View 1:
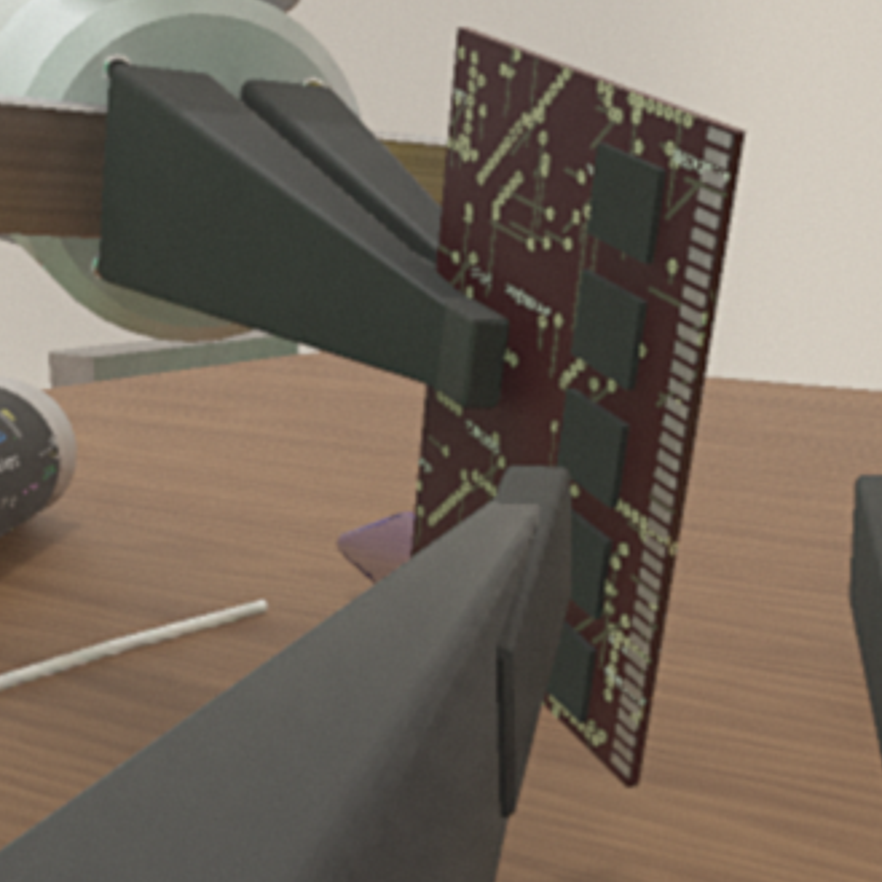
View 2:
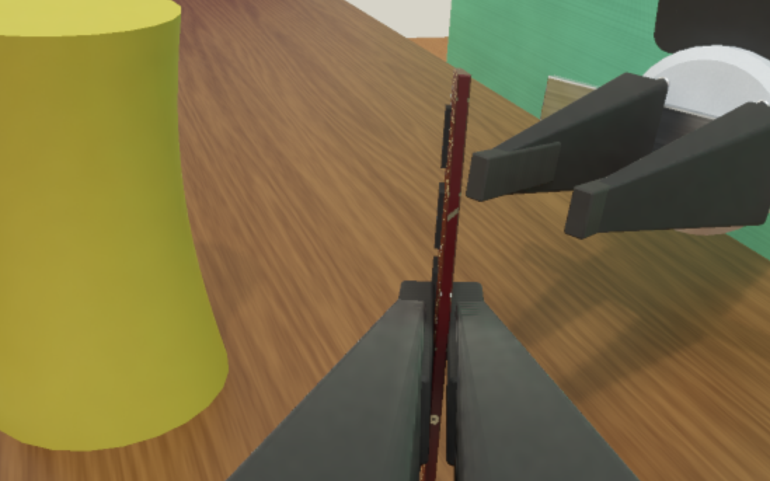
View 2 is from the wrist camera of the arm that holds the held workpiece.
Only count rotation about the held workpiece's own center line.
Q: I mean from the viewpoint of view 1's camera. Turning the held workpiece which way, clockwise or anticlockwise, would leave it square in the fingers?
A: clockwise
